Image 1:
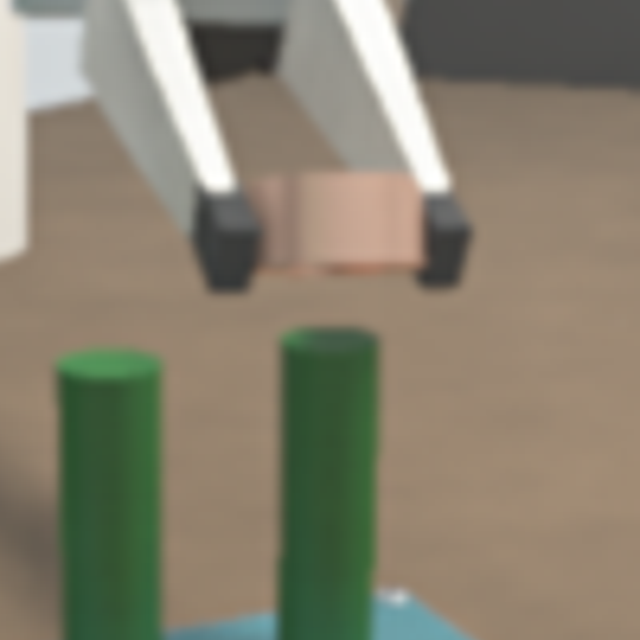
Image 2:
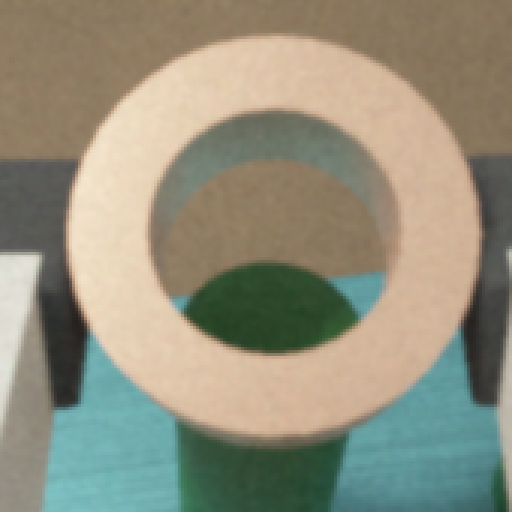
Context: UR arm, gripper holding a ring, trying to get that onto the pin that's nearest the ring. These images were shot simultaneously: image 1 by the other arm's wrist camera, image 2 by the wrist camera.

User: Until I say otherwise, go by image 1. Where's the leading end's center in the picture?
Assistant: (336, 270)

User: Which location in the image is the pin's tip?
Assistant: (330, 337)

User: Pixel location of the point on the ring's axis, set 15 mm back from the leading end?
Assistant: (333, 188)

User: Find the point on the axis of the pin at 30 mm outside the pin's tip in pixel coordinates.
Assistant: (332, 177)

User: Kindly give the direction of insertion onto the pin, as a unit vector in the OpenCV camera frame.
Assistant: [0.01, 0.99, 0.14]

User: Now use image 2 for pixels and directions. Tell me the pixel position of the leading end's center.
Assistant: (274, 267)

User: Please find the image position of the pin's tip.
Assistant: (270, 349)

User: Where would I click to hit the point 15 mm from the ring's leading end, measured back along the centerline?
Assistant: (273, 232)

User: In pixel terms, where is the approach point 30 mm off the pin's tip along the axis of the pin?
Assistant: (285, 197)

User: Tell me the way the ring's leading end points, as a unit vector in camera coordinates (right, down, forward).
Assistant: [0.02, 0.22, 0.97]

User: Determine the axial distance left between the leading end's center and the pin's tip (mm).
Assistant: 13 mm

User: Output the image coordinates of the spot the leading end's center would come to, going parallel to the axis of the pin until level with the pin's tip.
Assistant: (268, 327)

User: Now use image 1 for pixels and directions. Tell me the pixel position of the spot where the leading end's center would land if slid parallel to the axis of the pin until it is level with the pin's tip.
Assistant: (335, 340)

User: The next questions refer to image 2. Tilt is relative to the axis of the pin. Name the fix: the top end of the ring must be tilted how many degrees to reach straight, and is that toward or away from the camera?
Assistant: 16 degrees away from the camera

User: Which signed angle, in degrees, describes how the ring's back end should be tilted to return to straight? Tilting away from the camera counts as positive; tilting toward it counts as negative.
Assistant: +16°

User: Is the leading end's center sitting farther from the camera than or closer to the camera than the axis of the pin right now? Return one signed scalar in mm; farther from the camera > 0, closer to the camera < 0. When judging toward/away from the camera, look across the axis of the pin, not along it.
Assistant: 2

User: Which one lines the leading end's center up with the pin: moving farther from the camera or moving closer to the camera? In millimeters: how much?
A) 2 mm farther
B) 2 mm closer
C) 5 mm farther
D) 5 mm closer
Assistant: B
